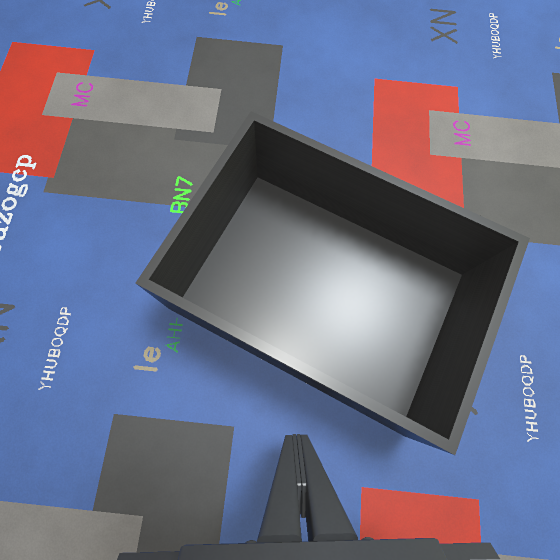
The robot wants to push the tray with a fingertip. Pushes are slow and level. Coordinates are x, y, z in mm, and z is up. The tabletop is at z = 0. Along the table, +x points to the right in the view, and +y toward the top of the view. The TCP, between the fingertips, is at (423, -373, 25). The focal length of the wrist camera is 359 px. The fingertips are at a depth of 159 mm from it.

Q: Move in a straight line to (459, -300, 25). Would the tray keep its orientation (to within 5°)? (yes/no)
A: no

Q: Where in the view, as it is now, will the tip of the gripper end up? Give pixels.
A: (364, 289)

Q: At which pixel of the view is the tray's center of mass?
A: (327, 281)

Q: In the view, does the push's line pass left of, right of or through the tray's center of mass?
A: Right of it
